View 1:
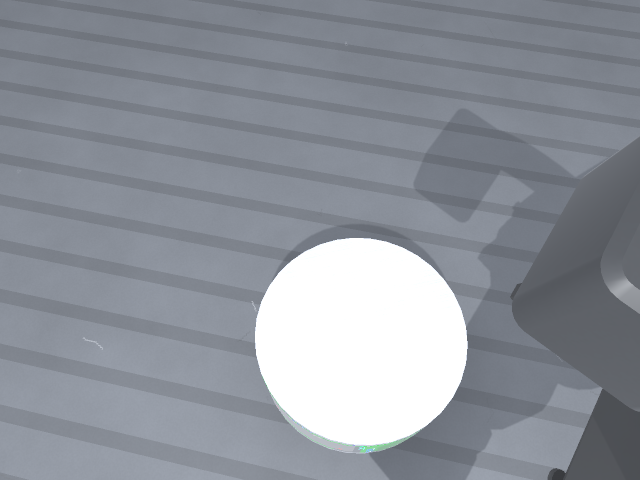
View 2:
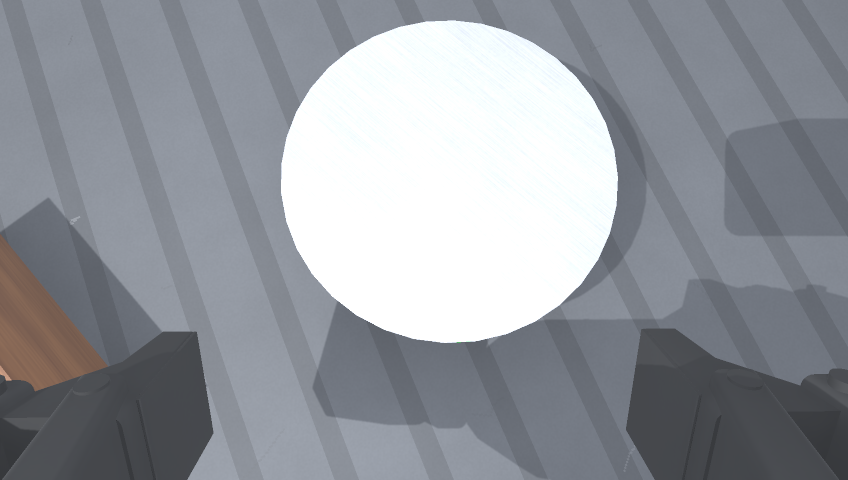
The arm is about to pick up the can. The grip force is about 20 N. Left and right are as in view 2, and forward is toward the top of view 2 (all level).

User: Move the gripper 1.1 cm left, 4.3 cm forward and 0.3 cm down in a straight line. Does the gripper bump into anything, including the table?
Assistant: No
